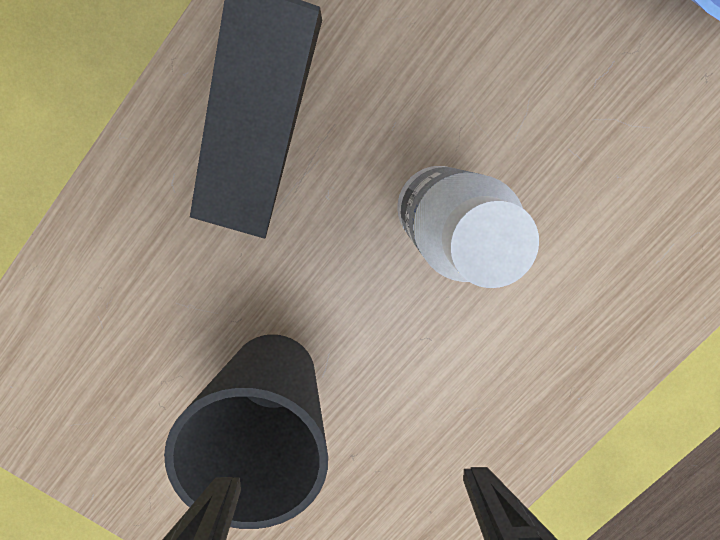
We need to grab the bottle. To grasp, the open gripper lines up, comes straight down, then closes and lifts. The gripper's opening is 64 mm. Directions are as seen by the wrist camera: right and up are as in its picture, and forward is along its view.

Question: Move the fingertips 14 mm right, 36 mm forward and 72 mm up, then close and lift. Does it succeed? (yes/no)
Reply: no

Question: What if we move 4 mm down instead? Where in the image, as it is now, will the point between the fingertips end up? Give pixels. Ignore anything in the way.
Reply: (352, 490)
